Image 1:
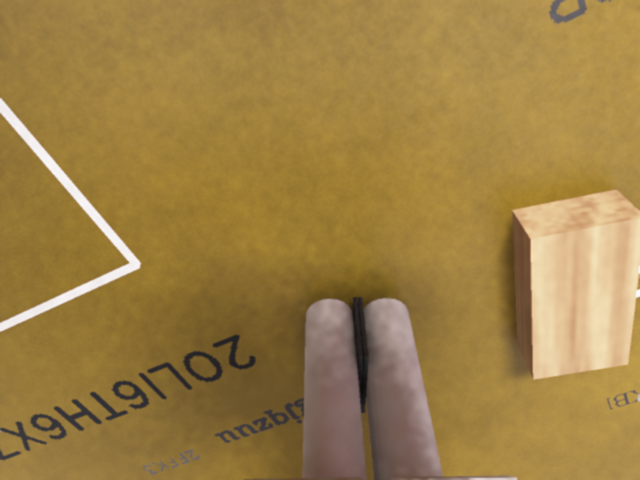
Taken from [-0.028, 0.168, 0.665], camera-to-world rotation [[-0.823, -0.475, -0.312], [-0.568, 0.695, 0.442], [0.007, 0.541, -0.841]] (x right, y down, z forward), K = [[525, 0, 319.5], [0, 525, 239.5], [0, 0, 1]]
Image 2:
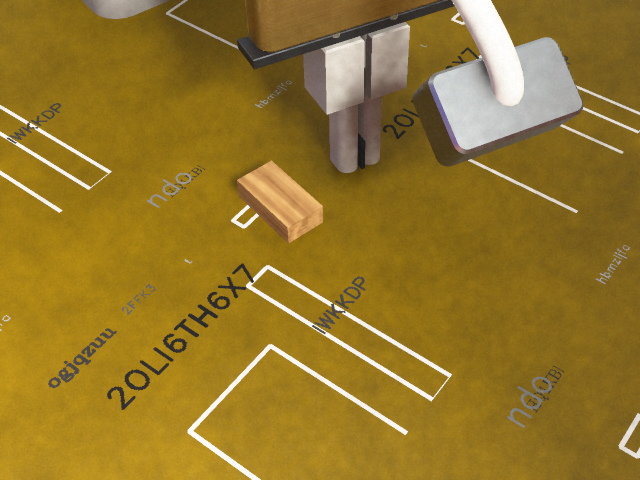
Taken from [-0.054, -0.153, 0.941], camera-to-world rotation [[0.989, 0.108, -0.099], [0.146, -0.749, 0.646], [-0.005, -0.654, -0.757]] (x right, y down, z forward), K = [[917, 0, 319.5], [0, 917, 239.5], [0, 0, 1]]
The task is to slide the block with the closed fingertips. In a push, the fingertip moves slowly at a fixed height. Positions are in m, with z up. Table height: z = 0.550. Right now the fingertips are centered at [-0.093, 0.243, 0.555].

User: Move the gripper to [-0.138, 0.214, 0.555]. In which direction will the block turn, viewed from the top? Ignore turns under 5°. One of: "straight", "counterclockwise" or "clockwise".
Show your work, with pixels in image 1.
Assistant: The push goes from [356, 324] to [548, 328].
In image 1, it goes mostly right.
The center of mass is at [572, 290]. Projected to the push's height, it's at [569, 285].
The push's line passes below the center of mass.
Pushing right, below the center of mass, turns it counterclockwise.
Answer: counterclockwise
